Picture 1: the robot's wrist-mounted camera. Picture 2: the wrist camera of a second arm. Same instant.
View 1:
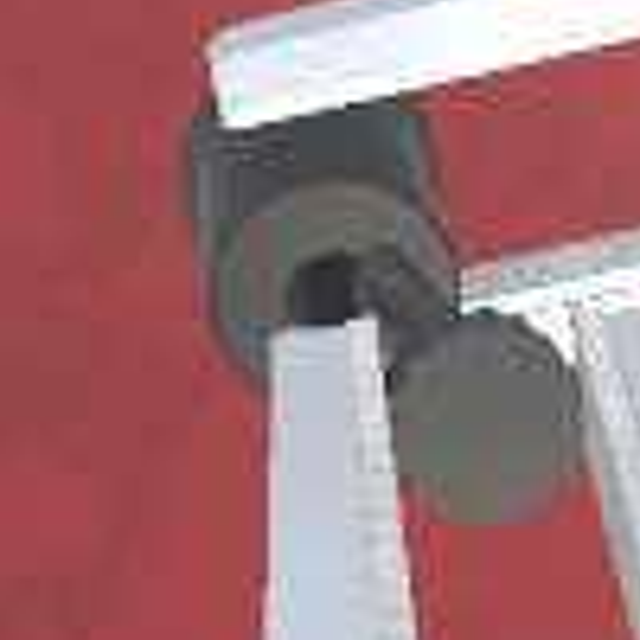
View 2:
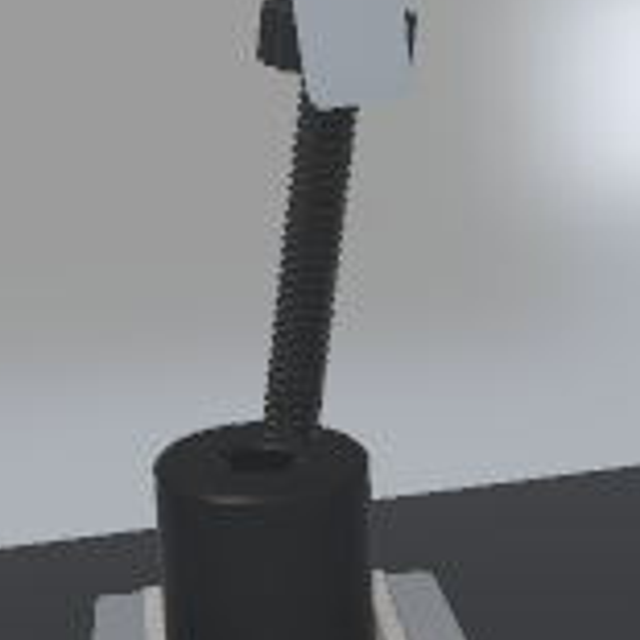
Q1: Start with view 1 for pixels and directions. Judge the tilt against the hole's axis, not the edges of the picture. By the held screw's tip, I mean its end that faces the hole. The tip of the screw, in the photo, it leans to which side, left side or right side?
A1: left

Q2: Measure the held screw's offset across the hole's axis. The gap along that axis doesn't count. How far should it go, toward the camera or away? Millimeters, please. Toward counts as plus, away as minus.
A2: -2 mm

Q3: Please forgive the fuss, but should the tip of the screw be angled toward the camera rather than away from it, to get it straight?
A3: Yes

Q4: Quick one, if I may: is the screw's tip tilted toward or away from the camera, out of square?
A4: Away

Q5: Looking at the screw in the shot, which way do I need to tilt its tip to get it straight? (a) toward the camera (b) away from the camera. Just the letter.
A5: a

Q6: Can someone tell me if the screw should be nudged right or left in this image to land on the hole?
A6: It should be nudged left.

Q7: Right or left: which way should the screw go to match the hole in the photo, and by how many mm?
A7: Left, 4 mm
